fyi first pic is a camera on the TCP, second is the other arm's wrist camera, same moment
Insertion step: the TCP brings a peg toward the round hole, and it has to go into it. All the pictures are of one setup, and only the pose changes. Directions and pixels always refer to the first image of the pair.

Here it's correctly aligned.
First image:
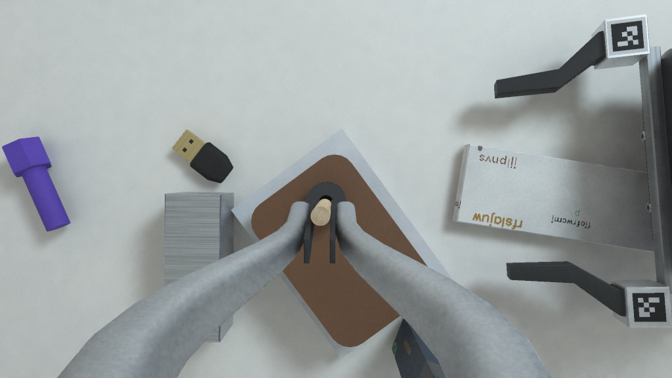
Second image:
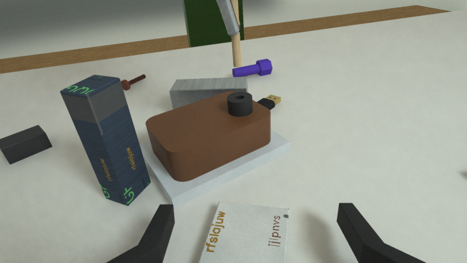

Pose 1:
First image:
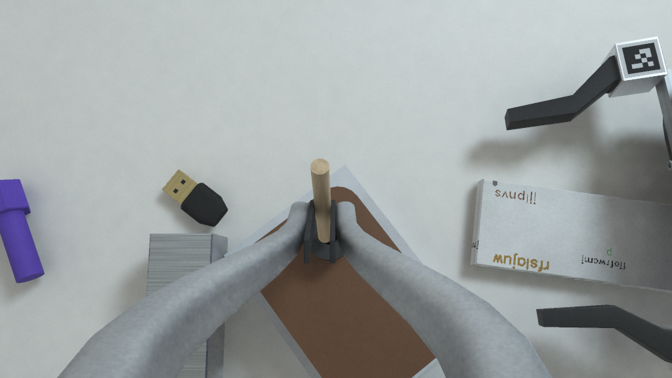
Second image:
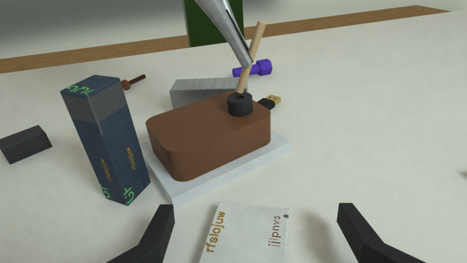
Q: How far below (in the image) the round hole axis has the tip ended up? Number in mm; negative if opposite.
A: +0.1
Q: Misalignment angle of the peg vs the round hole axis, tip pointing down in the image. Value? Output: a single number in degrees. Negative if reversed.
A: +20.3
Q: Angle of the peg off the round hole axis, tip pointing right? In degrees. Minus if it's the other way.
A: +0.4
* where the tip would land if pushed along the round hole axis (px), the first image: (325, 236)
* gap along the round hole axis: 3.7 mm
